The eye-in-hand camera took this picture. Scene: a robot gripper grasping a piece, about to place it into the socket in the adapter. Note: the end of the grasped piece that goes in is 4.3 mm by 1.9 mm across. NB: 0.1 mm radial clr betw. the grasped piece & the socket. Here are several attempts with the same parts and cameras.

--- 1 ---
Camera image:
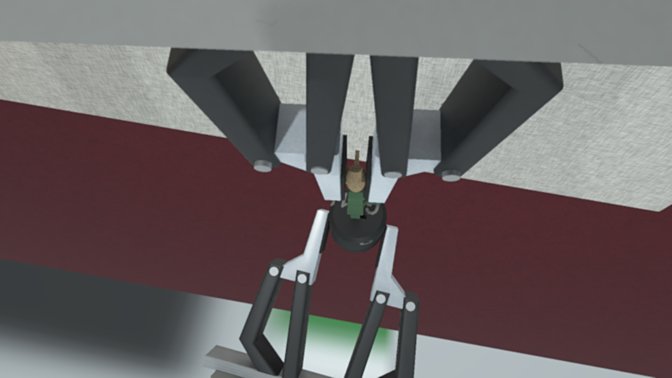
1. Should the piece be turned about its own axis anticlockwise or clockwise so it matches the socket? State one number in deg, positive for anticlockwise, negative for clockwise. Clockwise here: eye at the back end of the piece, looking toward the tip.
-10.1
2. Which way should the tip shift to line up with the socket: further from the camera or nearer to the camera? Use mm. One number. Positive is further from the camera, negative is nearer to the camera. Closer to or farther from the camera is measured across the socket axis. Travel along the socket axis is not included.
0.9
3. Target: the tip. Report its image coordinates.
(355, 216)

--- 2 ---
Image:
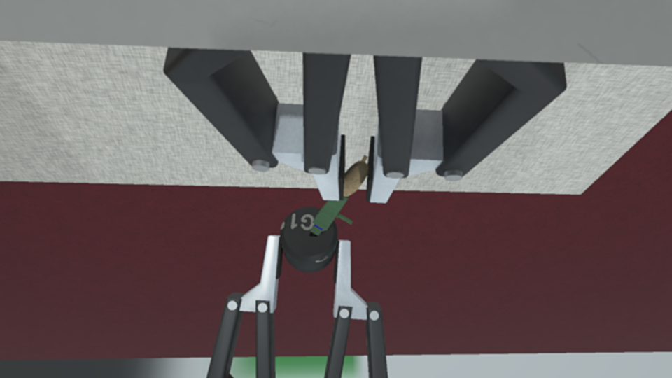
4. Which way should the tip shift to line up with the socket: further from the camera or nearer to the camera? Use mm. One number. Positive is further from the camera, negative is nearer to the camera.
1.2
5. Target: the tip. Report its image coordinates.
(315, 231)

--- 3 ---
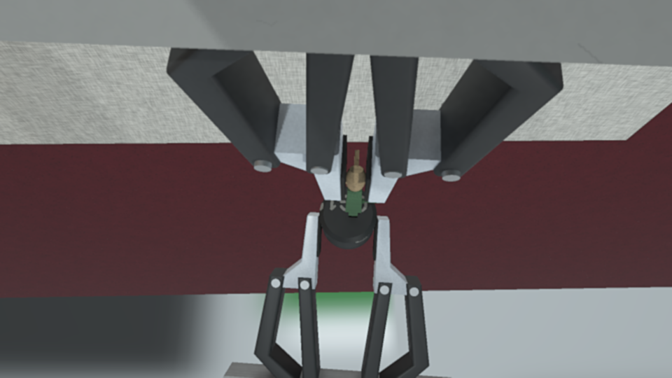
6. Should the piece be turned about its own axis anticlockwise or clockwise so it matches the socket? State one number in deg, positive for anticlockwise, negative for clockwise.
0.0
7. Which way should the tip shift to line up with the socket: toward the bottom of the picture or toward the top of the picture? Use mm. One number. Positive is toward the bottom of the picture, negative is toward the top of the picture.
0.0
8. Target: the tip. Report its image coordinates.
(353, 214)

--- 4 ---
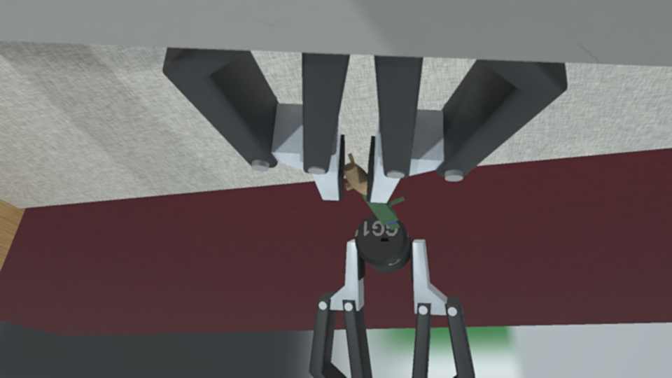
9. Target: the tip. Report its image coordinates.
(395, 226)

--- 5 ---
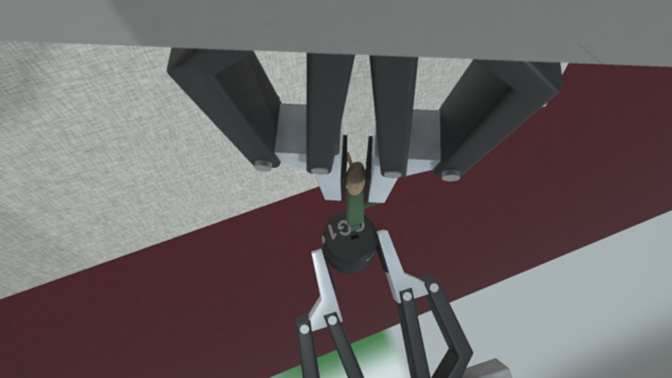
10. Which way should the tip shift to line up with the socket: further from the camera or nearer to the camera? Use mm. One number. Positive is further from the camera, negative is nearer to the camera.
0.1
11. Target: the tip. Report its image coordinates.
(354, 228)

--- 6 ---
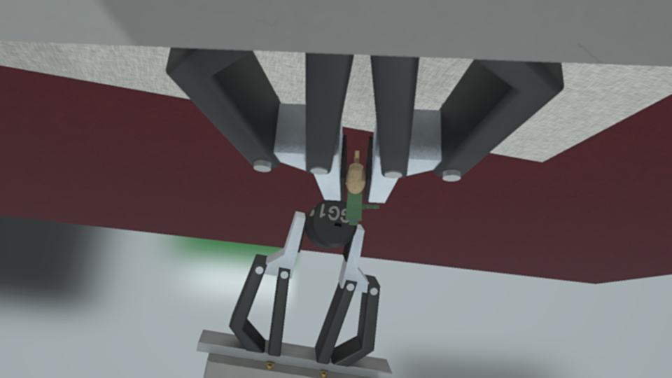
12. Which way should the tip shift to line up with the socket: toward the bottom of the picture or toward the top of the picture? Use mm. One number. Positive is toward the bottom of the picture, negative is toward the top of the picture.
-2.7
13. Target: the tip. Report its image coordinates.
(353, 223)

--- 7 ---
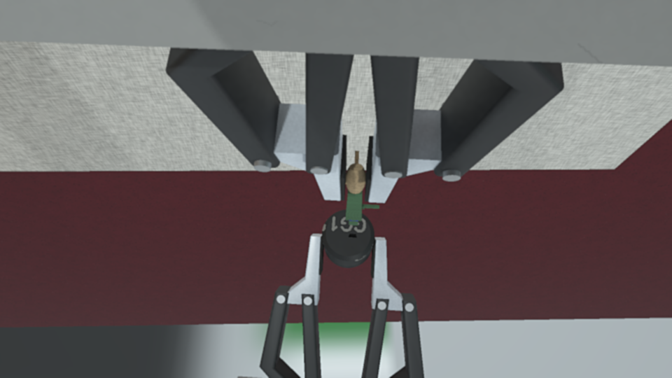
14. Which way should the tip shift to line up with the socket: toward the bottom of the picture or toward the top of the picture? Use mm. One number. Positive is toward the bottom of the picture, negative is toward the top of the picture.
0.0
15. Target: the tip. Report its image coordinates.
(353, 223)

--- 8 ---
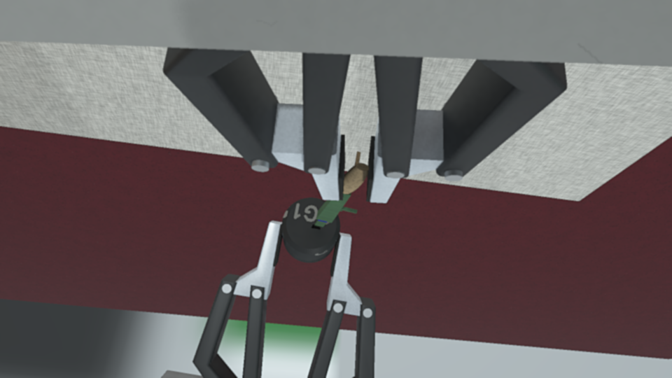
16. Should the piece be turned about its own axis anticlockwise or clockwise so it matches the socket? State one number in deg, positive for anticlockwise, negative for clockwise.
1.0
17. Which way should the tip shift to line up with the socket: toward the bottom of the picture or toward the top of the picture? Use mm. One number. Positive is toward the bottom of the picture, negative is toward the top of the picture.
0.4
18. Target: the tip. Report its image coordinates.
(319, 224)
